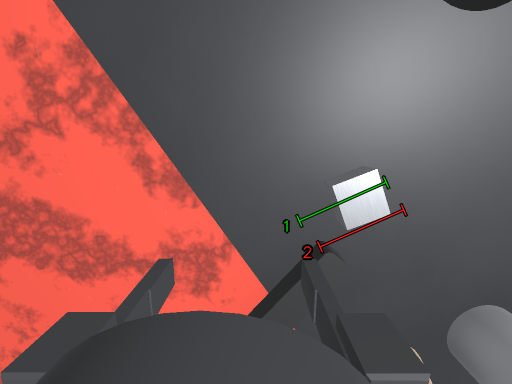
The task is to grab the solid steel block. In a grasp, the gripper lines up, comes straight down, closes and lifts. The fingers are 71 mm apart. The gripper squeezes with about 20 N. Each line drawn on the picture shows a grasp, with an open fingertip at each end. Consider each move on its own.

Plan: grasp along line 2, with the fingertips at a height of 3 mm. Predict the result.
A finger hits the hammer on the way in.

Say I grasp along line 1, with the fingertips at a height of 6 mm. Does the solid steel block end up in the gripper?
Yes
